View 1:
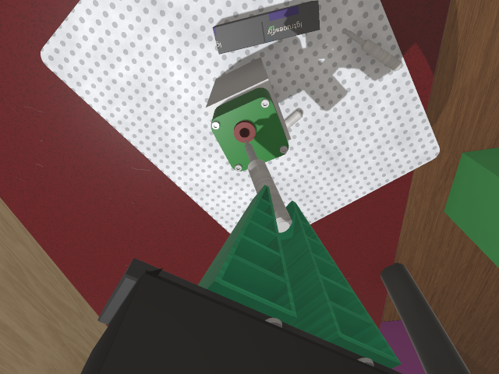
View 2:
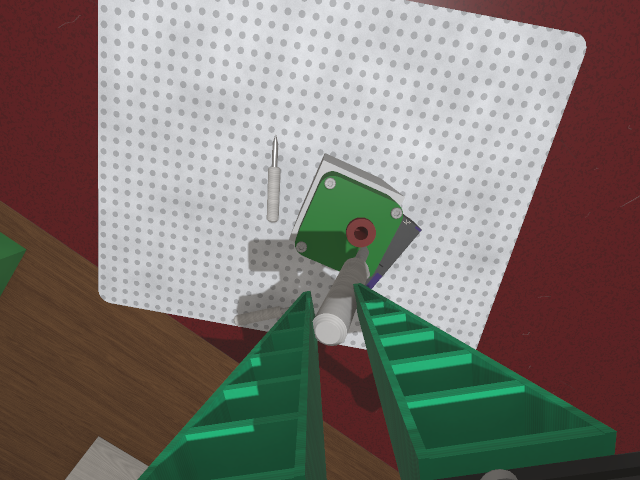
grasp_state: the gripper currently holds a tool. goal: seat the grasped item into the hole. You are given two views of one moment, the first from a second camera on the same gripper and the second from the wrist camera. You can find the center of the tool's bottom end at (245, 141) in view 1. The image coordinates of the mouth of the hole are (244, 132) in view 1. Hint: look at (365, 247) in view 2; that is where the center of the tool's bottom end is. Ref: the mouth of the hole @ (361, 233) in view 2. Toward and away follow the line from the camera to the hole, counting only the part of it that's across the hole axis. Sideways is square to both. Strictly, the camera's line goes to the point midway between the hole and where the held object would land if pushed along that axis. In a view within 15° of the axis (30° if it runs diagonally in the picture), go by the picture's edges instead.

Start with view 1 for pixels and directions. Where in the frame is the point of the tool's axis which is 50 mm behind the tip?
(263, 183)

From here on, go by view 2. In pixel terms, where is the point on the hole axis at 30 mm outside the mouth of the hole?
(366, 248)

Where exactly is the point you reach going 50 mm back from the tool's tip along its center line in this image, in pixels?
(348, 285)

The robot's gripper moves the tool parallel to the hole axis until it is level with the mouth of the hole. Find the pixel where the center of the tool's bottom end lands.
(362, 236)

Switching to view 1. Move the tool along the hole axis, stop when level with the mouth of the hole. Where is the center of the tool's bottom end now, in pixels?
(245, 130)

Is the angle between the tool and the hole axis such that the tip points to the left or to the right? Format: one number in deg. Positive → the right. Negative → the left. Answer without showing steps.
-12

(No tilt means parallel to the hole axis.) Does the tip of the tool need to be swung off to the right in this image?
Yes.

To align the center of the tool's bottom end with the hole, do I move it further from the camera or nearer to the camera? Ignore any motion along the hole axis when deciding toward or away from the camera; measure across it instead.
Further

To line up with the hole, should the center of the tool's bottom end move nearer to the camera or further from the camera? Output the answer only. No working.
Further

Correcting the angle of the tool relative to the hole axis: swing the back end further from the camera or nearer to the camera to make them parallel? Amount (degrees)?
Nearer, 8 deg

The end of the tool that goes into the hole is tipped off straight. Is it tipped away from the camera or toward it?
toward
